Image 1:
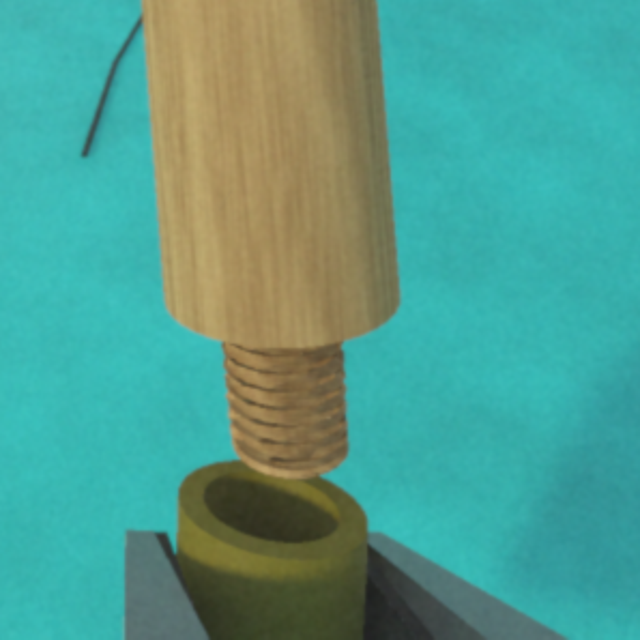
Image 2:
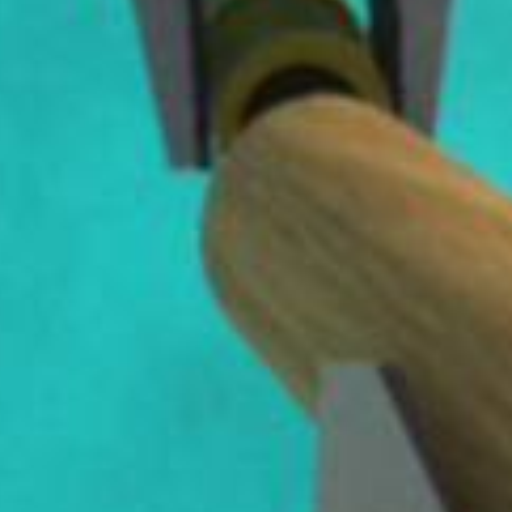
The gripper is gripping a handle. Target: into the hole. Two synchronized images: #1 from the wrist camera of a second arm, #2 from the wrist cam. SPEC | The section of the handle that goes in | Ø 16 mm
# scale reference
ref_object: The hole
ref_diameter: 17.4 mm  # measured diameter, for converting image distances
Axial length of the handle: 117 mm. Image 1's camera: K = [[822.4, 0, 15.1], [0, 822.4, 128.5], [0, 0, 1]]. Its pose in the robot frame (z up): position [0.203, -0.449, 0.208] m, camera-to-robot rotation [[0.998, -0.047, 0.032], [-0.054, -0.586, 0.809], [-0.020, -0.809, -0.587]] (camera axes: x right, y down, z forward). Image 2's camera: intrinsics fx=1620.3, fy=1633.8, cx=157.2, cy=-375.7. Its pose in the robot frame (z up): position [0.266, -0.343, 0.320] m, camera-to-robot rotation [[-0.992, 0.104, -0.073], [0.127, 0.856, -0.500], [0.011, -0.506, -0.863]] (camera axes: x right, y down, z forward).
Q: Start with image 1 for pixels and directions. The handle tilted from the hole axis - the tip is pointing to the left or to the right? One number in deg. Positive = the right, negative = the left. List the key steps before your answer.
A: Tip at [289, 445]
50 mm back along its center line: [262, 94]
If it were straight, that would be at [304, 85]
The difference has a component of 41.2 px to the left
At about 8.11 px/mm, that's 41.2 / 8.11 = 5.1 mm
Its tail end leans asin(5.1 / 50) = 6° that way, so its tip points to the right
Final answer: 6
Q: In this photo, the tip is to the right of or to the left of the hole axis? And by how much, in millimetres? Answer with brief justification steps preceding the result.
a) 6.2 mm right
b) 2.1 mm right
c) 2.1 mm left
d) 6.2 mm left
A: Tip at [289, 445], hole at [270, 504]
Gap along the axis ≈ 5.3 mm
Pushed straight in, it lands at [287, 482]
Its miss has a component of 16.7 px to the right
Scale that way ≈ 7.82 px/mm
Offset = 16.7 / 7.82 = 2.1 mm
Final answer: b
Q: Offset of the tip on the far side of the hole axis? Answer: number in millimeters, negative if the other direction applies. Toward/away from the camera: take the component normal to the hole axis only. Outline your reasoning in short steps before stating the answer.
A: Image 1: tip at [289, 445], hole at [270, 504]
Image 2: tip at [278, 188], hole at [304, 128]
Let g be the gap along the axis, d the offset away from image 1's camera, and s the offset to the right in image 1
s ≈ 2.1 mm
In image 1 it looks 7.9 mm out along the axis: 0.88 g + 0.48 d = 7.9
In image 2 it looks 5.9 mm out along the axis: 0.32 g + 0.78 d - 0.53 s = 5.9
Solving: g = 5.2 mm, d = 6.8 mm
Final answer: 6.8
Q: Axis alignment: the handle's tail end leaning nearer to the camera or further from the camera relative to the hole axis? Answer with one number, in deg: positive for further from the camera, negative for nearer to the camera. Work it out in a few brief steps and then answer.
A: If it were straight, the handle would be seen about 65° from end-on
It's seen about 56° from end-on
Its tail end leans 65 - 56 = 9° nearer to the camera, so its tip points further from the camera
Final answer: -9
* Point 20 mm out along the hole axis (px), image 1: [276, 358]
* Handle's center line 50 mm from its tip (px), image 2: [397, 294]
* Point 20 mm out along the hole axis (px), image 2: [322, 181]
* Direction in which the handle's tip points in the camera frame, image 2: [-0.16, 0.13, 0.98]
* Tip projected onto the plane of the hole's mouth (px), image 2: [275, 174]
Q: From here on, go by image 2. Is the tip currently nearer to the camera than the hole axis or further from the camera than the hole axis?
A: Further
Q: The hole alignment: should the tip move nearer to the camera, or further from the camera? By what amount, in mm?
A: Nearer, 4.7 mm
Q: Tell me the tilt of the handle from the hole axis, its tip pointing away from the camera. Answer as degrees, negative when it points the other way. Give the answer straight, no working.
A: 5
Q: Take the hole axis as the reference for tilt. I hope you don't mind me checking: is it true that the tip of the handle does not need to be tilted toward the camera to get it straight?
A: No
